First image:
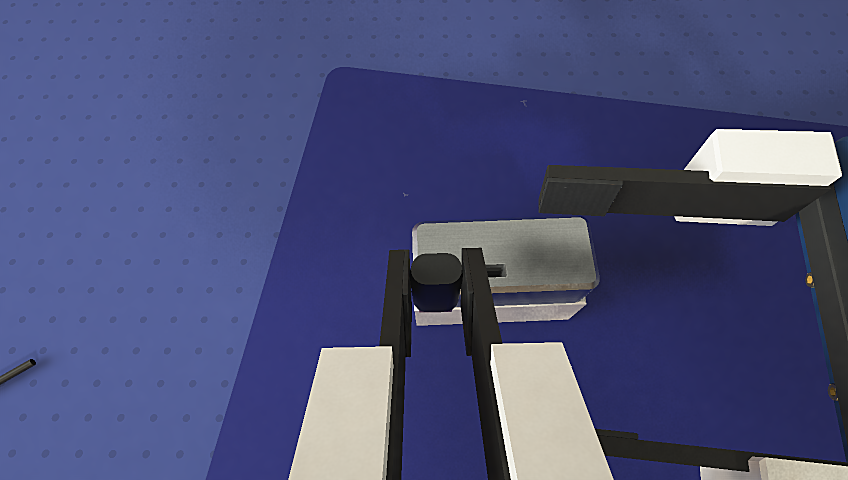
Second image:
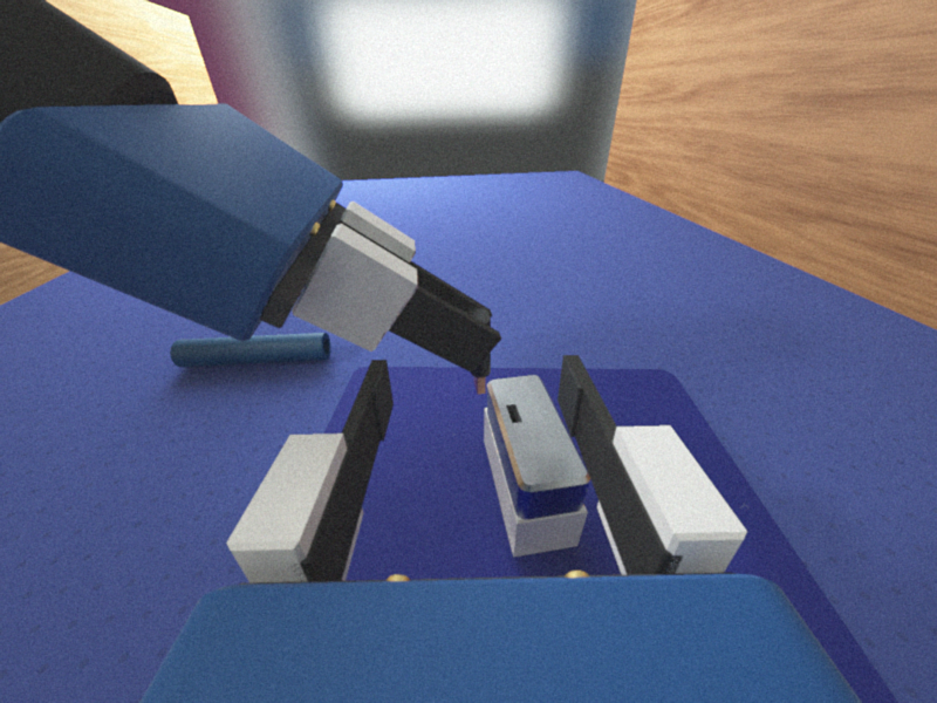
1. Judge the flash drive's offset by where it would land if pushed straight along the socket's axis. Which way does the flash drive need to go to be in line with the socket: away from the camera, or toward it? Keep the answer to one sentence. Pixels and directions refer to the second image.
It needs to go toward the camera.

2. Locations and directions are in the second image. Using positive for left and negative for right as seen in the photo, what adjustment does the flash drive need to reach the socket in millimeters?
-18.0 mm

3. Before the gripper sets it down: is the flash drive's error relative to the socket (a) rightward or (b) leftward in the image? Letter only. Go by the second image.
b
